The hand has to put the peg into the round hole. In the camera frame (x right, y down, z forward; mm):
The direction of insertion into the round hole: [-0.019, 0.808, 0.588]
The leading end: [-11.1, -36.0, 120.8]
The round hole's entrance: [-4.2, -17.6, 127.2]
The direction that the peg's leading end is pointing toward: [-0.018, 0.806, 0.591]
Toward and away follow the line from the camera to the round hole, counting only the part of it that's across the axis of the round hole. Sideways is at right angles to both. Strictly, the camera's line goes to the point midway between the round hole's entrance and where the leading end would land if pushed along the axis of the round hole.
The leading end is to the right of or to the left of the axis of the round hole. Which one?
Left
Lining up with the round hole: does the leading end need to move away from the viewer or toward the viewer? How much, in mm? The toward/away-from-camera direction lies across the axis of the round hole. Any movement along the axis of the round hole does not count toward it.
Toward, 6.0 mm
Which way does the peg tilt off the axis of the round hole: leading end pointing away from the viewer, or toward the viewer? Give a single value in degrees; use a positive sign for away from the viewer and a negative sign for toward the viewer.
0
